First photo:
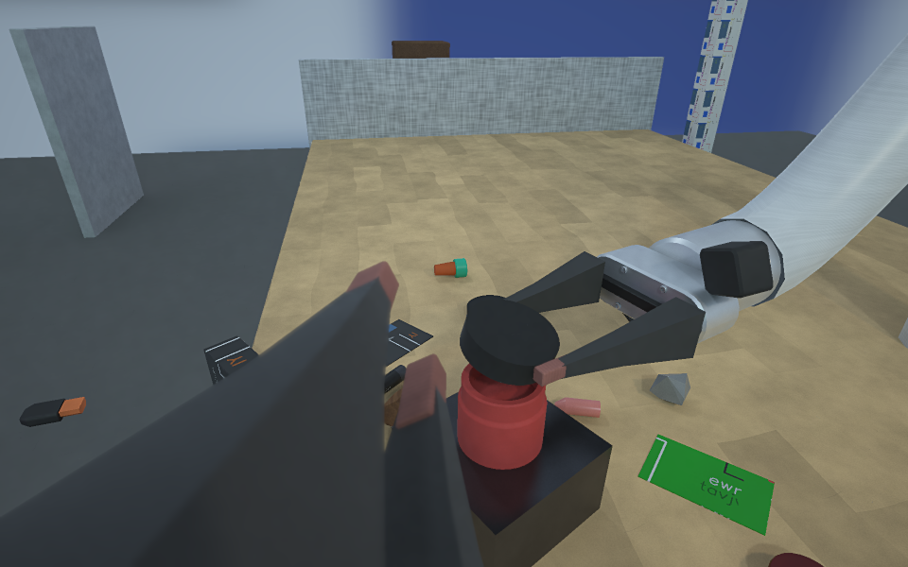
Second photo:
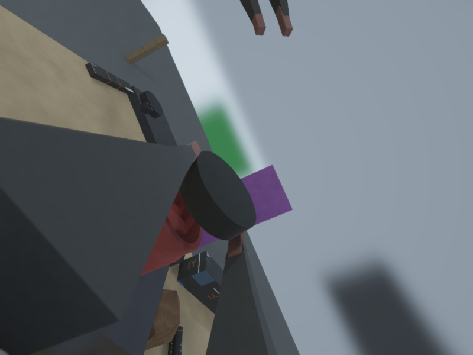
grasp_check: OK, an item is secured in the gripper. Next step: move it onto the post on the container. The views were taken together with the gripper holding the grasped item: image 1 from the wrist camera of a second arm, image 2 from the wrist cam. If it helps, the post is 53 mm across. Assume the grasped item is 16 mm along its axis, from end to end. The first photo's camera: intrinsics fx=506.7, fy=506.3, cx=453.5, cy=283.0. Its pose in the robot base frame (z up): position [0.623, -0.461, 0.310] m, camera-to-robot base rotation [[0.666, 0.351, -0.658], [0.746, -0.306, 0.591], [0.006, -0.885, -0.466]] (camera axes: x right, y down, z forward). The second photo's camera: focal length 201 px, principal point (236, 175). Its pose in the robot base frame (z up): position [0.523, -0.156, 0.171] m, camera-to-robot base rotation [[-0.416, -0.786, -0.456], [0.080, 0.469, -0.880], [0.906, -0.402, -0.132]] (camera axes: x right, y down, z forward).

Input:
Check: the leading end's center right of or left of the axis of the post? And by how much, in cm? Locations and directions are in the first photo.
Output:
0.0 cm
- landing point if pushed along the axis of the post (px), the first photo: (503, 377)
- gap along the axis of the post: 2.1 cm

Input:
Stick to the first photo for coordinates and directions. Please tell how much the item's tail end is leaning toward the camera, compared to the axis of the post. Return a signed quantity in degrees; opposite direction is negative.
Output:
6

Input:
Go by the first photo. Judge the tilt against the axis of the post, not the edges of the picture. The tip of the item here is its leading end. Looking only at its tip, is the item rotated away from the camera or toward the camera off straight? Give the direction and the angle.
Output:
Away from the camera, 6°
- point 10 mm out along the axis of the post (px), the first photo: (504, 364)

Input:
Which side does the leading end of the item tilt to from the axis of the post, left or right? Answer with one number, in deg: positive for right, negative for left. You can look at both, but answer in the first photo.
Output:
-14

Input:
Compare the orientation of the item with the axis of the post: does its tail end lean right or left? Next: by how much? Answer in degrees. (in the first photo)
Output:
right, 14 degrees
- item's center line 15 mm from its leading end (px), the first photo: (512, 331)
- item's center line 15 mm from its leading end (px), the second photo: (228, 188)
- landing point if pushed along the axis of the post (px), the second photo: (183, 211)
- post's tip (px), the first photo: (503, 377)
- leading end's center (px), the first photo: (505, 349)
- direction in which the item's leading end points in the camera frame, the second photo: [-0.78, 0.55, 0.31]
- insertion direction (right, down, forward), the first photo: [-0.01, 0.88, 0.47]
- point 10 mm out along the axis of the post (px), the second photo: (196, 206)
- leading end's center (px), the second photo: (211, 199)
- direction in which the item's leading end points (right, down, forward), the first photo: [-0.23, 0.79, 0.57]
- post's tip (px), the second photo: (183, 211)

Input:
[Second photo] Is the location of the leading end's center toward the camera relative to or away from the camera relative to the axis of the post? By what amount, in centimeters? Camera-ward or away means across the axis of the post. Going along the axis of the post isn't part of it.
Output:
0.0 cm
